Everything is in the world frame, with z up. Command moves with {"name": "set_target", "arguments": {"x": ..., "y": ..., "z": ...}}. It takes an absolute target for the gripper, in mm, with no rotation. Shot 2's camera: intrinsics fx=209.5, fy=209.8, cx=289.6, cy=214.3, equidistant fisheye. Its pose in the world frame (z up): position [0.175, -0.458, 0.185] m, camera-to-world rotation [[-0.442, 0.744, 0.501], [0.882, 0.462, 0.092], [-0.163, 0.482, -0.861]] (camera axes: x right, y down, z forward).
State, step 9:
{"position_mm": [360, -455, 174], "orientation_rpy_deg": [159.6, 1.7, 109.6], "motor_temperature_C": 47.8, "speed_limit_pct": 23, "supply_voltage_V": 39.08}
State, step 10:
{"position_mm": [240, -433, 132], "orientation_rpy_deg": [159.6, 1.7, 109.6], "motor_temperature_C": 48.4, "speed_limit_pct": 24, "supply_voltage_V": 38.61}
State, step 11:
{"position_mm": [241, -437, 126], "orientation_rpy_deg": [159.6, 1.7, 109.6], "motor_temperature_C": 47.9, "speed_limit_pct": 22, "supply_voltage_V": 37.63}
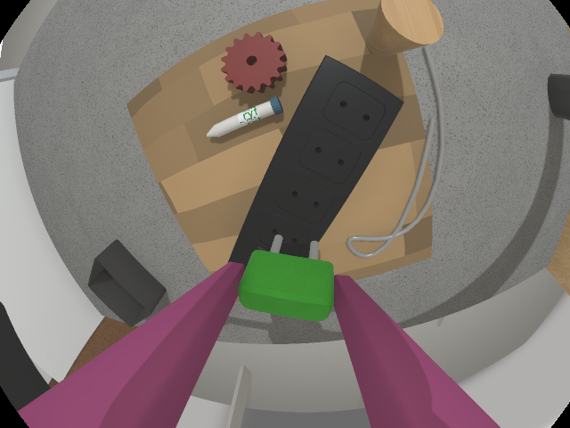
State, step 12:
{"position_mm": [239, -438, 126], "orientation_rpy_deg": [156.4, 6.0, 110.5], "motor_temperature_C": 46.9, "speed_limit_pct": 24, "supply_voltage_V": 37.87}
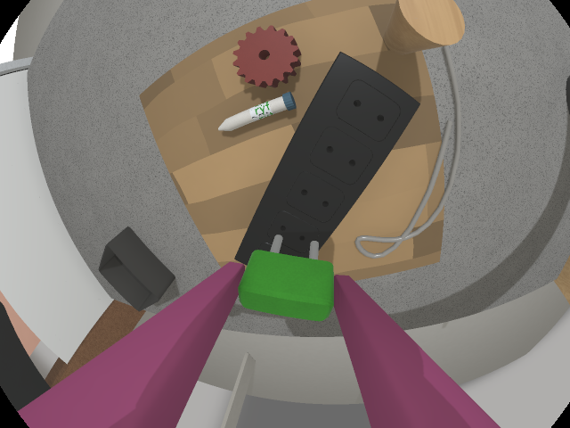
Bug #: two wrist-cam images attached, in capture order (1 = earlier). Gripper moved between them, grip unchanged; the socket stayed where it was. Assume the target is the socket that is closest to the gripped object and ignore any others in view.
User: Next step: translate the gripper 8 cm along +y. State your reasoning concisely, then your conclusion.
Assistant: Now at [239, -438, 126]
Move by [0, 80, 0]
x: 239 + 0 = 239
y: -438 + 80 = -358
z: 126 + 0 = 126
Final answer: {"name": "set_target", "arguments": {"x": 239, "y": -358, "z": 126}}
